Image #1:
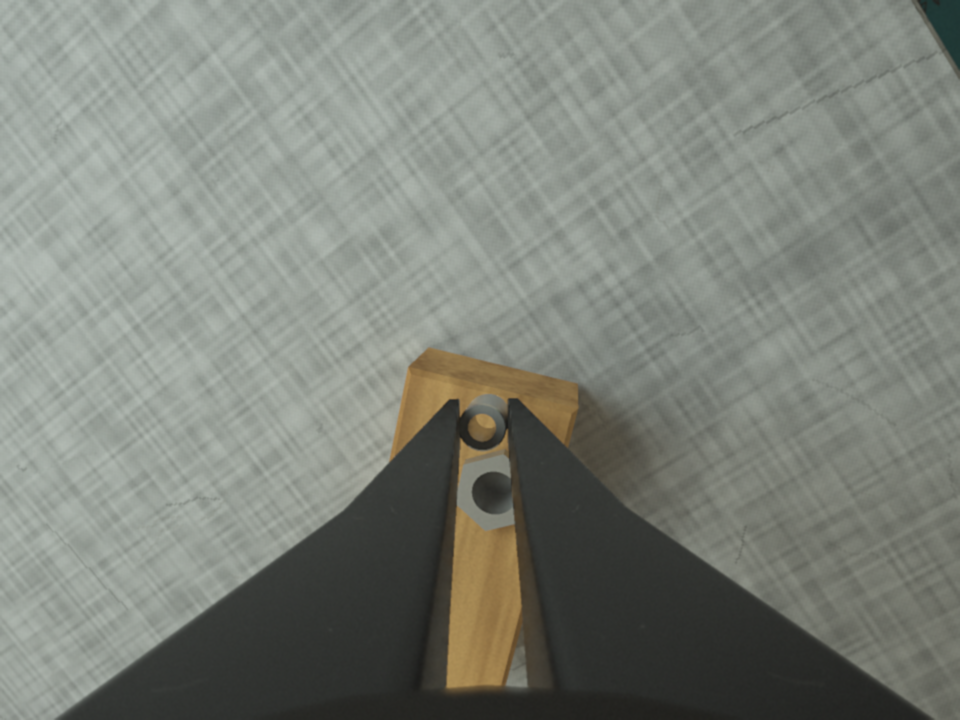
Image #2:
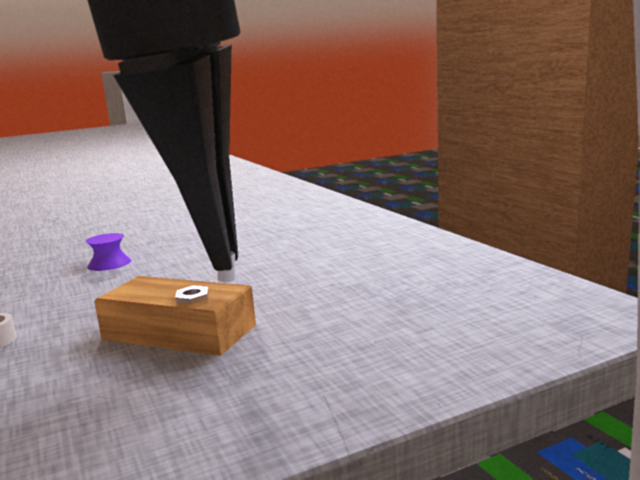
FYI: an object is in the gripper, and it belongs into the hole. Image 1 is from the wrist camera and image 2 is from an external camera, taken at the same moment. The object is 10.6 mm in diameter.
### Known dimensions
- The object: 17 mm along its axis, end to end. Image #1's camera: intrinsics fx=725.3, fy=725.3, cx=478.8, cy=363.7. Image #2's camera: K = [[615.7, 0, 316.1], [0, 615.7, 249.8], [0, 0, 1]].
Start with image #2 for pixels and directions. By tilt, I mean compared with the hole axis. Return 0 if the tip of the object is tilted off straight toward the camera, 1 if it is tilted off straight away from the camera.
1
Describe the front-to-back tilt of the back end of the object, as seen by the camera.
Leaning toward the camera
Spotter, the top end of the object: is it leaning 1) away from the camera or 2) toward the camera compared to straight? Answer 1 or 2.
2
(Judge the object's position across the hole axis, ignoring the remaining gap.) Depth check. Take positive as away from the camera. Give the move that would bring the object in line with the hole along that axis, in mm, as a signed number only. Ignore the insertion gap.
+8.1
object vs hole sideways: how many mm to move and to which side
21.6 mm, left
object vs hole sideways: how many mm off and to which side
21.6 mm, right
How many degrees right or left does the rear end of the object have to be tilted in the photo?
6° left.
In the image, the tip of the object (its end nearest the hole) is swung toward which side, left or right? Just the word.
left
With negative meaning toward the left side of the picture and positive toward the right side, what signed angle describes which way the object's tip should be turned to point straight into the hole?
+6°
